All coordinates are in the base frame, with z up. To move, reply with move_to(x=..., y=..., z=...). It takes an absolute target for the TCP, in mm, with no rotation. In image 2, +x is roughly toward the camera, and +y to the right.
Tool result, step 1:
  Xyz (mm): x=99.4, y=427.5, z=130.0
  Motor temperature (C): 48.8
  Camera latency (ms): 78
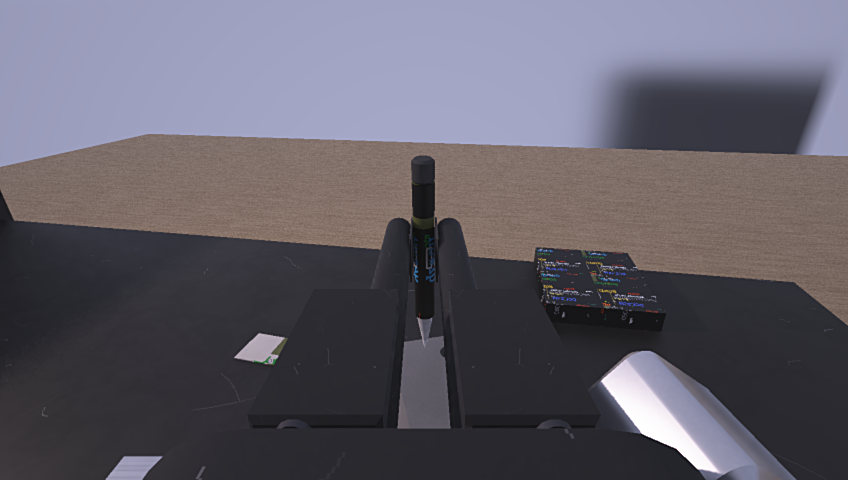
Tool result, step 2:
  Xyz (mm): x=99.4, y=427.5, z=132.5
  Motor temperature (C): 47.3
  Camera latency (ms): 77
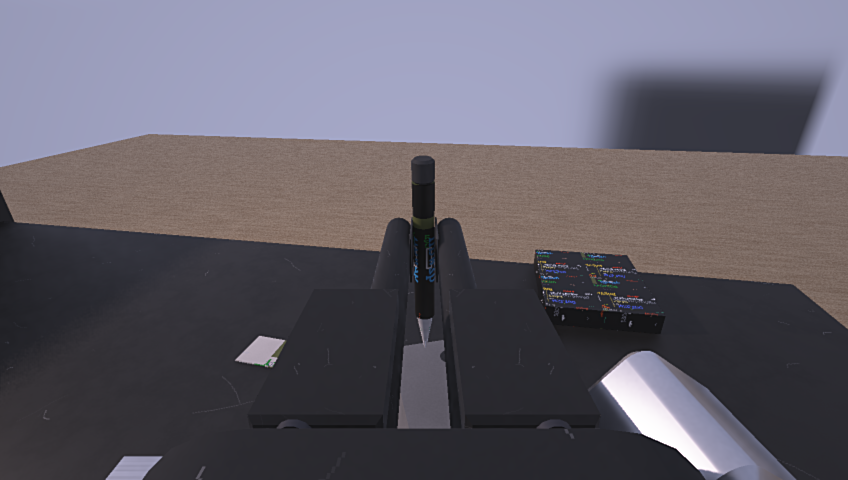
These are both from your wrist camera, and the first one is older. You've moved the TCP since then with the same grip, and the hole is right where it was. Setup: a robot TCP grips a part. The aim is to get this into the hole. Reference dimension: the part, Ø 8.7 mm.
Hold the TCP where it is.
move_to(x=99.4, y=427.5, z=132.5)

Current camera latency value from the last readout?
77 ms

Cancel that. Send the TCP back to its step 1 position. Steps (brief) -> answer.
Now at x=99.4, y=427.5, z=132.5
Move by x=0.0, y=0.0, z=-2.5
x: 99.4 + 0.0 = 99.4
y: 427.5 + 0.0 = 427.5
z: 132.5 - 2.5 = 130.0
So: move_to(x=99.4, y=427.5, z=130.0)
